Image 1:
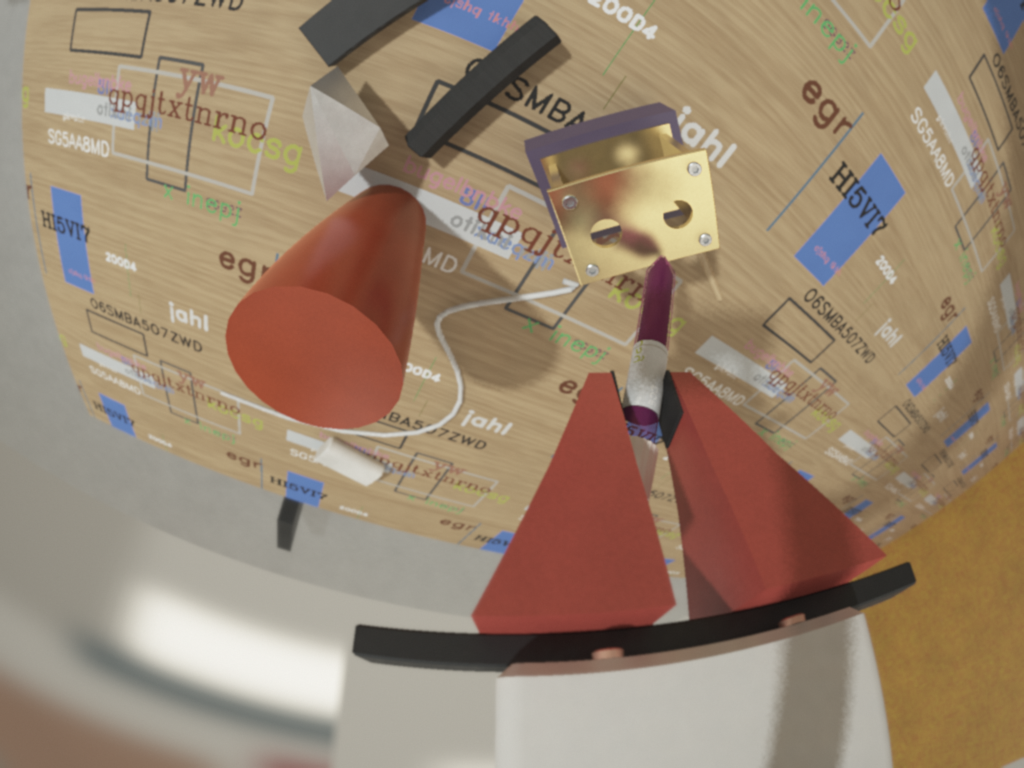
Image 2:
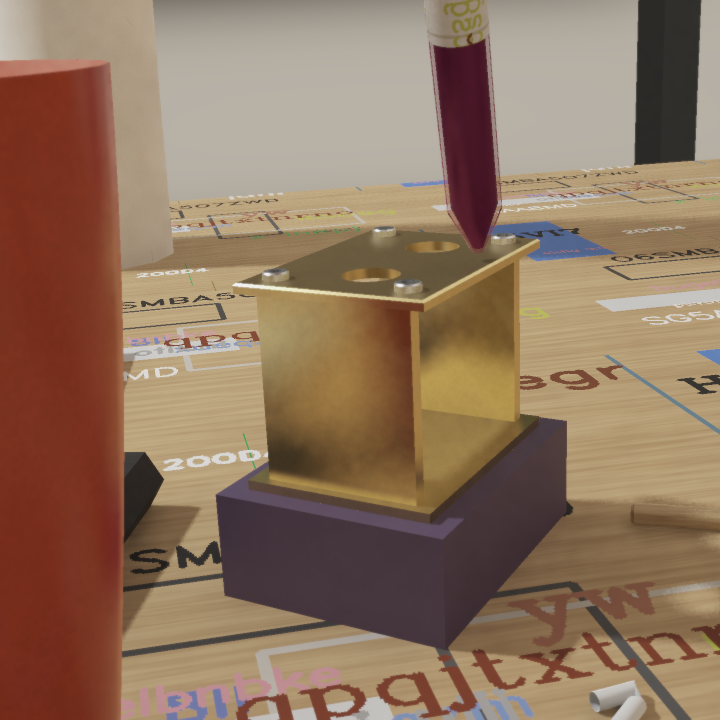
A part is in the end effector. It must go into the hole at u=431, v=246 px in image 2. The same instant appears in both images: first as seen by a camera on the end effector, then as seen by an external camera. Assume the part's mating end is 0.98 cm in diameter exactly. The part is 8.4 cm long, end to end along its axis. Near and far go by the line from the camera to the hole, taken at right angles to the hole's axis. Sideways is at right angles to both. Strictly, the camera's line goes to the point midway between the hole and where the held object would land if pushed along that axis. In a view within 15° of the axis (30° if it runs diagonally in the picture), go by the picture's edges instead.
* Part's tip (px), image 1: (662, 257)
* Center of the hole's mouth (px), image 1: (678, 214)
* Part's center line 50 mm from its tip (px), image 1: (646, 376)
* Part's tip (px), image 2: (478, 249)
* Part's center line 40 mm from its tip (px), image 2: (459, 42)
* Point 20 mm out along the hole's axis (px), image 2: (429, 143)
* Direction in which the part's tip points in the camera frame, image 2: [0.14, 0.78, 0.61]
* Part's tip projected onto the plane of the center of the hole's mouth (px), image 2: (478, 260)
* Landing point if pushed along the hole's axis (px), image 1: (661, 255)

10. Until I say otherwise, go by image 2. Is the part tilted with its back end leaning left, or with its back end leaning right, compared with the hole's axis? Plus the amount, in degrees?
Left, 4°

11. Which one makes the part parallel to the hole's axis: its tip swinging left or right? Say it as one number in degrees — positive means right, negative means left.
-4

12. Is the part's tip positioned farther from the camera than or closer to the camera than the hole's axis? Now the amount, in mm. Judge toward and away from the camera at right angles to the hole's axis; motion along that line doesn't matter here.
Closer, 13 mm

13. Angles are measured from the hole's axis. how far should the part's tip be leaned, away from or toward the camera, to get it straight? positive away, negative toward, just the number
-21°

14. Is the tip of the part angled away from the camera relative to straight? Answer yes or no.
yes
